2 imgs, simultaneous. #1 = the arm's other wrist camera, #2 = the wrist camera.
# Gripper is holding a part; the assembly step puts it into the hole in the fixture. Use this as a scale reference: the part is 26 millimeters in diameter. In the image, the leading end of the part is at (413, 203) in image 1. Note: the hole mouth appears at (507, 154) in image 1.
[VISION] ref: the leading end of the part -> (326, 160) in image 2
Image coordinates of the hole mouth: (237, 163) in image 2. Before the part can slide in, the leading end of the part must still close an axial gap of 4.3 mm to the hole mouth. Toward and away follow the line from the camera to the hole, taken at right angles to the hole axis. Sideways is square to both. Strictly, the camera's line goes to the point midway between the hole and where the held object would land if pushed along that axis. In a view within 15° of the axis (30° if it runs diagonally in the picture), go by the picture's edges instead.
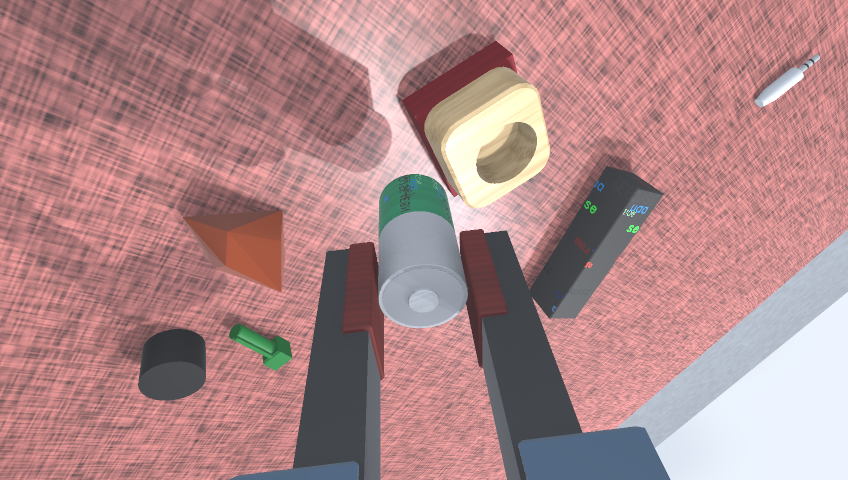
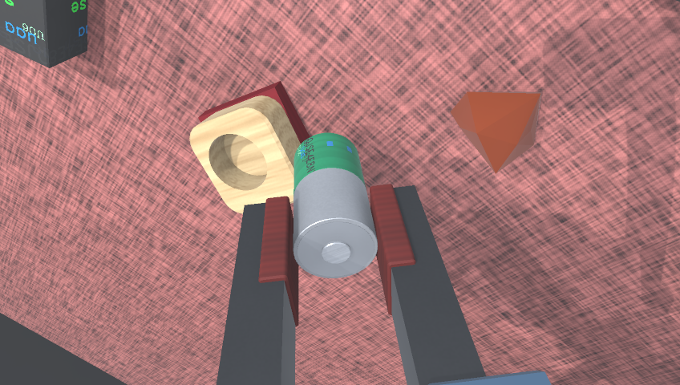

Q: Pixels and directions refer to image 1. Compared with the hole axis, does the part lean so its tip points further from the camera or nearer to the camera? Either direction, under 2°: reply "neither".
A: Further
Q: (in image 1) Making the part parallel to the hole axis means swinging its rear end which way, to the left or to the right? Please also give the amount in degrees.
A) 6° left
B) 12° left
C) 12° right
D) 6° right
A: C
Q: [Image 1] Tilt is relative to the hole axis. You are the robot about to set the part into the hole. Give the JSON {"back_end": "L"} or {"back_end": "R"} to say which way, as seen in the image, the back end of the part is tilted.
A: {"back_end": "L"}
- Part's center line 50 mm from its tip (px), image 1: (423, 299)
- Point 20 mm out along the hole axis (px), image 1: (535, 181)
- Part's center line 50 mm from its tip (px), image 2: (335, 250)
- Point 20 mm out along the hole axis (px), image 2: (215, 185)
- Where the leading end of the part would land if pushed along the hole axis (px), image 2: (329, 156)
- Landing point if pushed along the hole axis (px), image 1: (409, 197)
